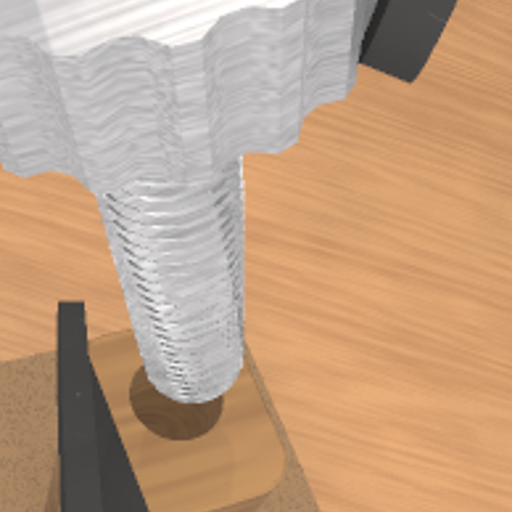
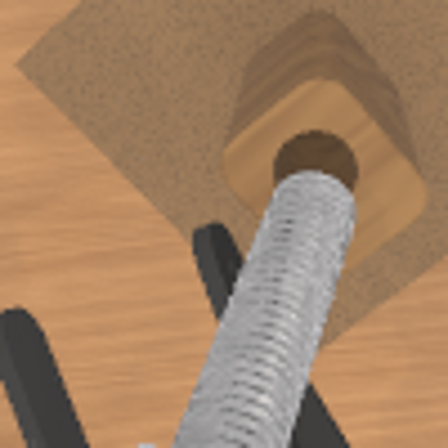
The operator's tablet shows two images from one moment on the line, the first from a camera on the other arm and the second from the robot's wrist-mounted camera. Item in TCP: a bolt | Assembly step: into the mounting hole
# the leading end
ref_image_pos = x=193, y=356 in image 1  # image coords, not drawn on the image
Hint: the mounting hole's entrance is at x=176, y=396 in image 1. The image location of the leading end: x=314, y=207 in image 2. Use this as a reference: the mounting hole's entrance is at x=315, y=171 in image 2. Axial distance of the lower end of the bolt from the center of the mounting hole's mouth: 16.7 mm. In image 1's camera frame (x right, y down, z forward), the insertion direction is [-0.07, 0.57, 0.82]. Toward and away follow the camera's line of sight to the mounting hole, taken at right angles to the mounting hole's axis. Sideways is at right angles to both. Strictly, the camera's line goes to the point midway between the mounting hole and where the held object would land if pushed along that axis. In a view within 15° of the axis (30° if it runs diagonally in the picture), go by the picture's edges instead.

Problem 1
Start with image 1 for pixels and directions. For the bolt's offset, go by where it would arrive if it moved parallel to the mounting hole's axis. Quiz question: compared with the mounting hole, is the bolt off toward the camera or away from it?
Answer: Toward it
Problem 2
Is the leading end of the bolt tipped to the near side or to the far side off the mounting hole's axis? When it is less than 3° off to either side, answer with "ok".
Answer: far side
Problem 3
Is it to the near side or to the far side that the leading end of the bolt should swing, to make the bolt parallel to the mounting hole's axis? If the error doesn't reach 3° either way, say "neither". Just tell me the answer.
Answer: near side
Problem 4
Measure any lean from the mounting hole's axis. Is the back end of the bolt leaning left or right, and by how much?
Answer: Left, 10°
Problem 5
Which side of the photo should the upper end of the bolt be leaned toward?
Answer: The right.
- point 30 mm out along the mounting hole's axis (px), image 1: x=217, y=303
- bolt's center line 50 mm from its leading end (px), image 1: x=170, y=193
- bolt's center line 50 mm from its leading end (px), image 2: x=251, y=385
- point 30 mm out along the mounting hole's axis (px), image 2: x=315, y=223
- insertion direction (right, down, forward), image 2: [0.00, -0.55, 0.84]
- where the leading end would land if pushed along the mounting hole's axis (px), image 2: x=314, y=179
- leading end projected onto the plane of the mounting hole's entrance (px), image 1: x=173, y=404
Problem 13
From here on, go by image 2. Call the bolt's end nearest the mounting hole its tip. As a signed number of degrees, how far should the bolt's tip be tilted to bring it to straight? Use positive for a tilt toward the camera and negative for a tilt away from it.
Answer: -13°
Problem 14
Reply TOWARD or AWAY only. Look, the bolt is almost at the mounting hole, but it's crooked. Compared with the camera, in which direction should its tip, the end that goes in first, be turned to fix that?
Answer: AWAY
